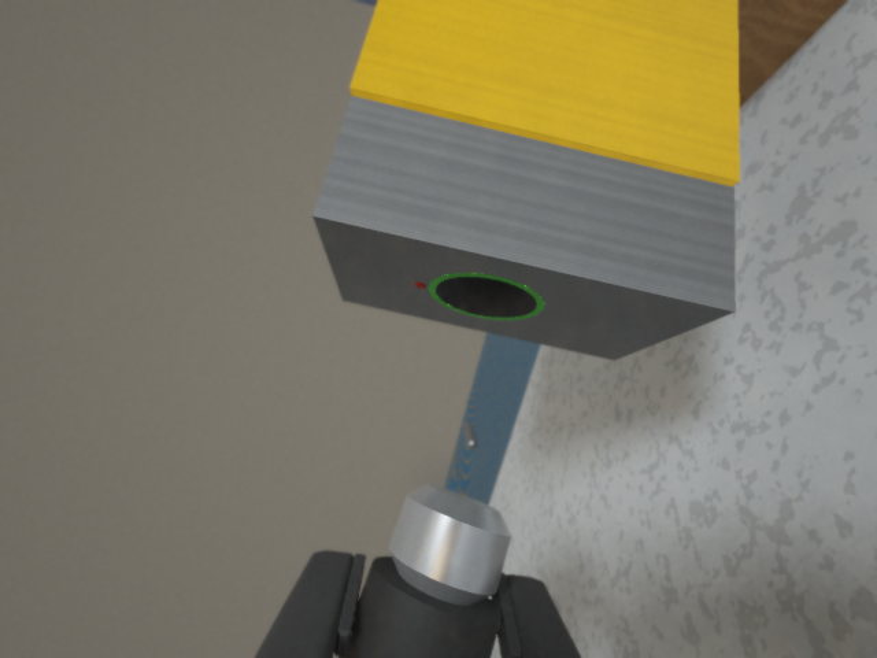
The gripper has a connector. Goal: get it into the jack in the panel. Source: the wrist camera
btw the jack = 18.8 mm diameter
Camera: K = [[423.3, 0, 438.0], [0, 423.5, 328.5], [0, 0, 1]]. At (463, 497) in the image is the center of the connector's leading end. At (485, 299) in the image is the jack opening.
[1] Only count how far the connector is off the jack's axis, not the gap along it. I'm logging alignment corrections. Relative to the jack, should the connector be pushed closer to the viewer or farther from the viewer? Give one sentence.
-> It should be pushed closer to the viewer.

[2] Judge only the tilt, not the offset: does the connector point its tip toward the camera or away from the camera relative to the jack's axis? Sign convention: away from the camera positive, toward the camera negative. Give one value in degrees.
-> +1

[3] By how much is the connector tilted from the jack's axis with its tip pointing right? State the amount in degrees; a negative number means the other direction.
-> +8

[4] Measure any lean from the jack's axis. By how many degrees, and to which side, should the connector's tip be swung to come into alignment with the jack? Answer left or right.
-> 8 degrees, left
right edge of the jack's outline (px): (536, 307)
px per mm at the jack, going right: 5.4
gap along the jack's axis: 34.8 mm
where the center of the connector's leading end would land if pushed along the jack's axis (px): (495, 308)
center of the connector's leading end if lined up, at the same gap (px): (450, 496)
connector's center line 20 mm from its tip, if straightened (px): (441, 631)
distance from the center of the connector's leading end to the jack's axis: 4.8 mm
